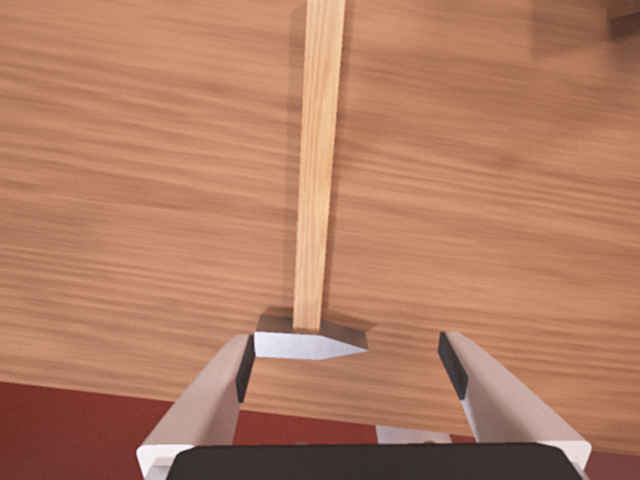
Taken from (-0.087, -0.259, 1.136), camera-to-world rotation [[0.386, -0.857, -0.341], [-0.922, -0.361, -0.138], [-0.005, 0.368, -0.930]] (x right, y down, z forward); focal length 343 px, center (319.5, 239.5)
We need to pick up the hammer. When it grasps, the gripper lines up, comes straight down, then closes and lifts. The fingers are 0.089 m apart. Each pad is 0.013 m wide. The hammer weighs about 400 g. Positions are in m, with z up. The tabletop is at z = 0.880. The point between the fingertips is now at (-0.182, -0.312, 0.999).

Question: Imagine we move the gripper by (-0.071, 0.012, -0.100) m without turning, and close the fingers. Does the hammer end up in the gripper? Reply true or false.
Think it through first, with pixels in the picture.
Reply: Open fingertips: (236, 325) and (343, 324)
Their height above the table: 0.019 m
Way in: clear.
The fingers overlap it by 0.005 m from their tips.
They meet a corner or a slope.
That's too steep for friction to hold.
Answer: false

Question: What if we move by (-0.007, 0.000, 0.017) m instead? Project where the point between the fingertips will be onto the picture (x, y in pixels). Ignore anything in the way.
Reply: (342, 379)

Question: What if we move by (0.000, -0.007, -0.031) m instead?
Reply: (354, 312)

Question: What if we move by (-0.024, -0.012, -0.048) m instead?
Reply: (342, 328)

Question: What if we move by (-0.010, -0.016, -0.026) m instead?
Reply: (360, 335)

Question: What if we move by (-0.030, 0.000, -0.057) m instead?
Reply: (322, 322)

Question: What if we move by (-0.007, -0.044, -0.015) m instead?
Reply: (412, 360)

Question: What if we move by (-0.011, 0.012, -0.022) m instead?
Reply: (316, 326)
